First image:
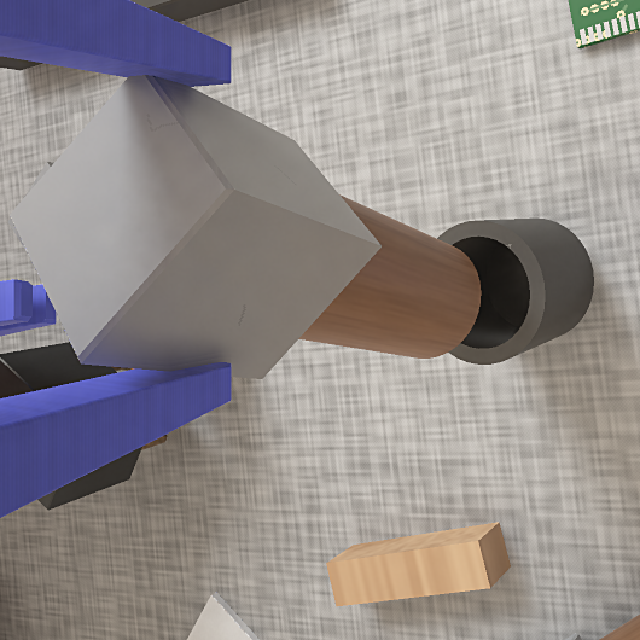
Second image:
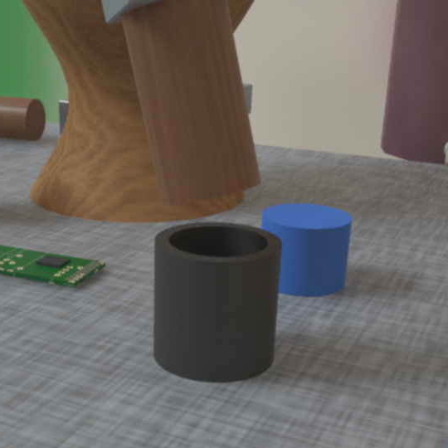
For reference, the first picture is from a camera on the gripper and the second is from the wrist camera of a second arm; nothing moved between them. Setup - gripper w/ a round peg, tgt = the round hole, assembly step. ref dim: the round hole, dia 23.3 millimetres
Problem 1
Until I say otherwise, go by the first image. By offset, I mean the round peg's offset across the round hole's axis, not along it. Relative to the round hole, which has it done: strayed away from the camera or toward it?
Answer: away
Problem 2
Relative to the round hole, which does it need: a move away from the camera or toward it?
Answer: toward
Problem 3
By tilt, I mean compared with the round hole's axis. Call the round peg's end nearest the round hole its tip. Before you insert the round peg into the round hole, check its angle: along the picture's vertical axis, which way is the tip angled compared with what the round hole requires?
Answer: Down
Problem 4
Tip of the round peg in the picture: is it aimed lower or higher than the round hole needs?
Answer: lower
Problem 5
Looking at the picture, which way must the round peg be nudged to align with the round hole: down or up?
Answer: Down
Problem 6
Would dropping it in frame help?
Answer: Yes
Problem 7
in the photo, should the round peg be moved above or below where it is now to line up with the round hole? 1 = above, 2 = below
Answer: 2
